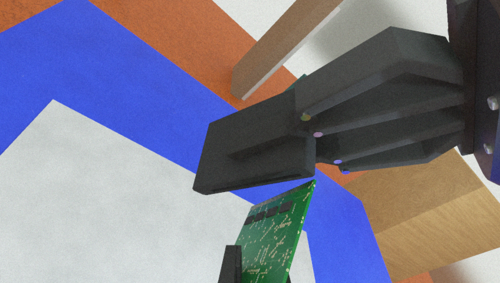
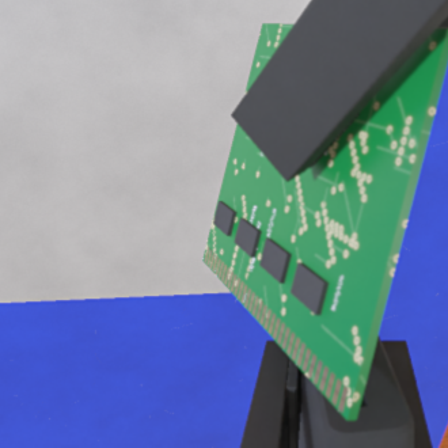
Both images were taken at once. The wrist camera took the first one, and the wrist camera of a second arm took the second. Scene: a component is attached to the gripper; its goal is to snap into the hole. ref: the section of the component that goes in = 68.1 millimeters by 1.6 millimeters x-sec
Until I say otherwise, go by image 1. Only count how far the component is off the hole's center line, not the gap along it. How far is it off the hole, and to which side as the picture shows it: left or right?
17.6 mm to the right
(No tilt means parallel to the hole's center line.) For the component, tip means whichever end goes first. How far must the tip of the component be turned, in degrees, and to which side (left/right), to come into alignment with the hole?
15 degrees, left
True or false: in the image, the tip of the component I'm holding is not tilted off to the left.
True
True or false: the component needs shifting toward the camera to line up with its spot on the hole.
True
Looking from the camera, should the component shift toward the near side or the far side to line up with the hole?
Near side
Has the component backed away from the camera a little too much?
Yes
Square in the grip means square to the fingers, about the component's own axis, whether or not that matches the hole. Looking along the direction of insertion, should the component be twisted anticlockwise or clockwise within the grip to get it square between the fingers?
anticlockwise
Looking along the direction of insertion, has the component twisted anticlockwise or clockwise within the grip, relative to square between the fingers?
clockwise
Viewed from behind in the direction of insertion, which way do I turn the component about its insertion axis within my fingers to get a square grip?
Anticlockwise
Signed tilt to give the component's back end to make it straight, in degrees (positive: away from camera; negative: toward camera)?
+9°
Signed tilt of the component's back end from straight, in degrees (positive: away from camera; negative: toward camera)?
-9°
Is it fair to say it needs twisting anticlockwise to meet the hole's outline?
No
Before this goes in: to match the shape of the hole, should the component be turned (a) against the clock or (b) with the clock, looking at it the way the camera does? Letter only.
b
